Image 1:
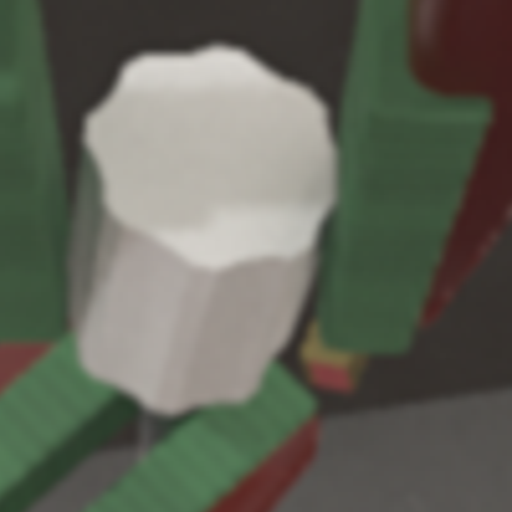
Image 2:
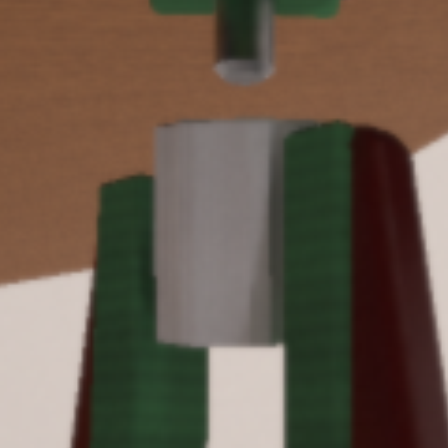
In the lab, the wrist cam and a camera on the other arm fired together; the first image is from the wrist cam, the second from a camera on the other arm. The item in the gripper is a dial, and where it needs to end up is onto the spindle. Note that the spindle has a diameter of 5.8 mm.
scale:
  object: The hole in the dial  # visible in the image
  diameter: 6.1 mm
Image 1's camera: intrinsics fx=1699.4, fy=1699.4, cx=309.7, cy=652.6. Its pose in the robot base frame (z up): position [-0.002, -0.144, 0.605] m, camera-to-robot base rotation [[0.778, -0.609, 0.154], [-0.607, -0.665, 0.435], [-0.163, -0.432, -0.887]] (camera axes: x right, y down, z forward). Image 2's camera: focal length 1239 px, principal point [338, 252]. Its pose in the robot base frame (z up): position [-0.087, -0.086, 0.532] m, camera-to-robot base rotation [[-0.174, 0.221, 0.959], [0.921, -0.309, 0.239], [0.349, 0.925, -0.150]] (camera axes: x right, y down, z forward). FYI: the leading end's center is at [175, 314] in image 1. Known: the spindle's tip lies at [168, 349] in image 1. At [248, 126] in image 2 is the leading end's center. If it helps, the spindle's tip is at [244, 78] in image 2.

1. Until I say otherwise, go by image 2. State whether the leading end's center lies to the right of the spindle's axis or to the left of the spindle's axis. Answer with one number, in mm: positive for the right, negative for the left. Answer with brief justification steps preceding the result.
Leading end at [248, 126], spindle at [244, 78]
Gap along the axis ≈ 4.4 mm
Pushed straight on, it lands at [248, 82]
Its miss has a component of 4.3 px to the right
Scale that way ≈ 10.41 px/mm
Offset = 4.3 / 10.41 = 0.4 mm
=> +0.4
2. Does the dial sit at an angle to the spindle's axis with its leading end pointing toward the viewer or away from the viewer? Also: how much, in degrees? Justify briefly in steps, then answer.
If it were straight, the dial would be seen about 73° from end-on
It's seen about 85° from end-on
Its tail end leans 85 - 73 = 12° away from the viewer, so its leading end points toward the viewer
=> Toward, 12°
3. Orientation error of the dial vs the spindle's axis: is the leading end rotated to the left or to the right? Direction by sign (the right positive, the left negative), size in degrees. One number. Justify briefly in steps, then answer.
Leading end at [248, 126]
20 mm back along its center line: [250, 334]
If it were straight, that would be at [246, 332]
The difference has a component of 3.6 px to the right
At about 10.6 px/mm, that's 3.6 / 10.6 = 0.3 mm
Its tail end leans asin(0.3 / 20) = 1° that way, so its leading end points to the left
=> -1
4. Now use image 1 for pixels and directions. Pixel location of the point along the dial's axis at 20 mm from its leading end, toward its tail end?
[216, 159]
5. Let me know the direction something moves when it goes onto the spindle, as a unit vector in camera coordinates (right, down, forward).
[-0.07, 0.19, 0.98]
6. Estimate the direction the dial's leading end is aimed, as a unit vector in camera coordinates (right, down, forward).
[-0.21, 0.34, 0.91]
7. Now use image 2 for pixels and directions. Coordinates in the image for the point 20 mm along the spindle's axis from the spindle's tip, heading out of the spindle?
[242, 283]
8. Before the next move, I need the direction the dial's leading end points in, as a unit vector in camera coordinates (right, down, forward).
[-0.01, -1.00, -0.01]
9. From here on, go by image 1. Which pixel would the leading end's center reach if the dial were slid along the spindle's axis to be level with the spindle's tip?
[175, 335]
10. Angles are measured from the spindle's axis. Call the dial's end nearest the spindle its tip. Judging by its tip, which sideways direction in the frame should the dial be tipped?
Right
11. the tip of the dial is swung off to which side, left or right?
left
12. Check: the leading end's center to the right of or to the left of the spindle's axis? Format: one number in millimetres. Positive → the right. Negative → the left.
+0.6
